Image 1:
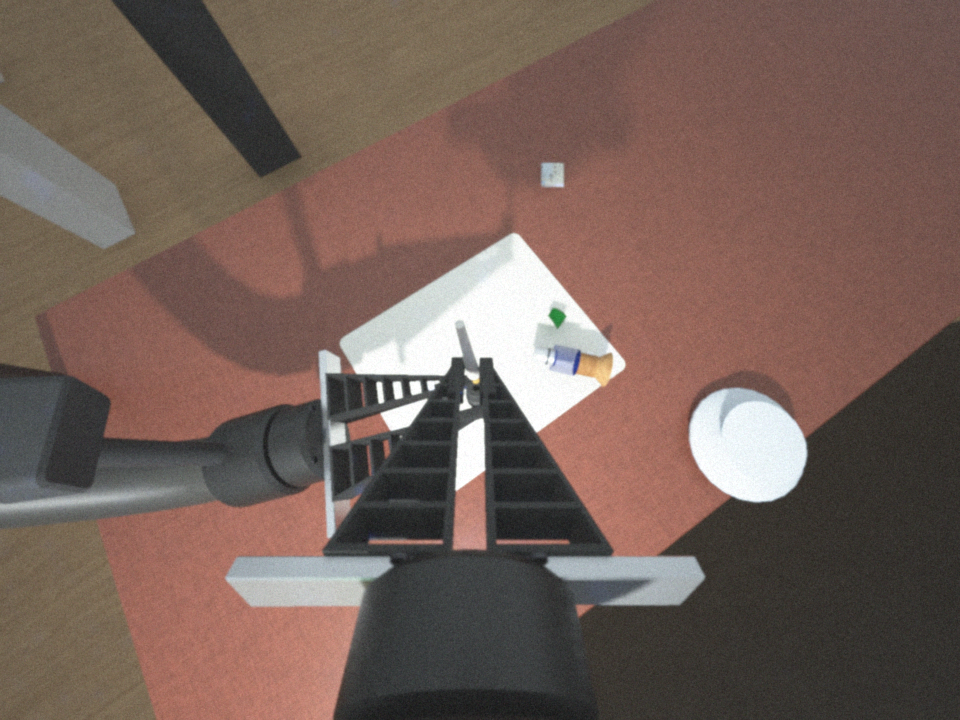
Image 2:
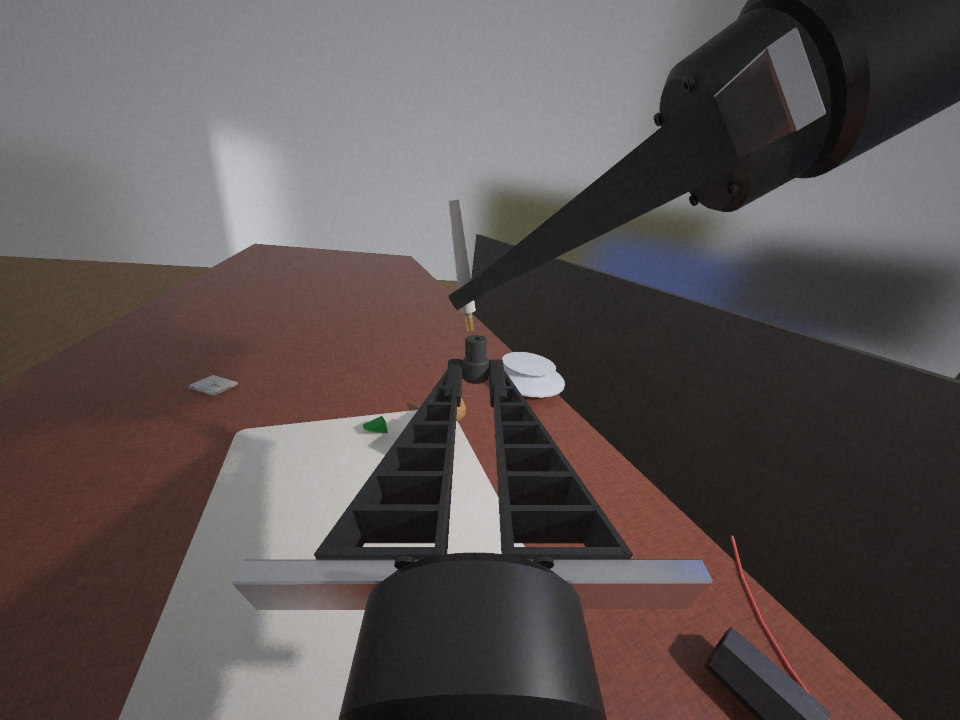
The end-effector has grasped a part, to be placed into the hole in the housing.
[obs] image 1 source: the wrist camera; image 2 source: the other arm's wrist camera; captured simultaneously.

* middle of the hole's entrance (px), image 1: [475, 387]
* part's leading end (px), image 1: [476, 380]
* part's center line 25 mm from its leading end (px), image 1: [470, 362]
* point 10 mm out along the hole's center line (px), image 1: [475, 382]
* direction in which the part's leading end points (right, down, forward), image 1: [0.11, 0.46, 0.88]
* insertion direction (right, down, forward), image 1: [0.02, 0.37, 0.93]
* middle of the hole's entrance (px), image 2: [475, 338]
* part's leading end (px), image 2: [470, 330]
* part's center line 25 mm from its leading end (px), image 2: [464, 282]
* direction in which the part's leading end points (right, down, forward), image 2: [0.10, 0.89, 0.45]
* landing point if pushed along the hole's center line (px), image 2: [470, 337]
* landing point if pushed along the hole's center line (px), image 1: [476, 383]
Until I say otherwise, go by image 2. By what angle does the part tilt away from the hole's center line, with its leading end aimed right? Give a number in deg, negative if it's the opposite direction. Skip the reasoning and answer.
6.7
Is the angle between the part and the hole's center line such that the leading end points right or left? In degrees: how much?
6.7 deg right
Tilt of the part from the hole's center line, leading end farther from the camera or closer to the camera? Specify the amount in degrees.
3.5 deg farther
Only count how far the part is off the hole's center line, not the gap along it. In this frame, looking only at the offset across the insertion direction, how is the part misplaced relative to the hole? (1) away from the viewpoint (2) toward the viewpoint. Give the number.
1
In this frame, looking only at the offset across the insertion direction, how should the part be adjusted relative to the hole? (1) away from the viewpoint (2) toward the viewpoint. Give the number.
2
